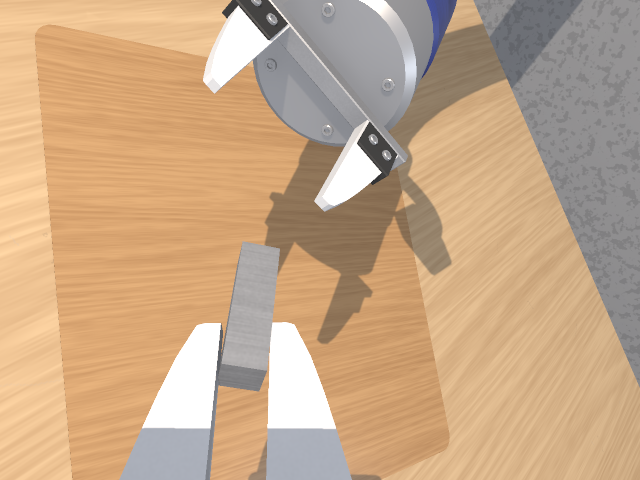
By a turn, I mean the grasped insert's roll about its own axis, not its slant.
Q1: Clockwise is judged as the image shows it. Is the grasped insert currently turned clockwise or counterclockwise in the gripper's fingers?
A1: Clockwise
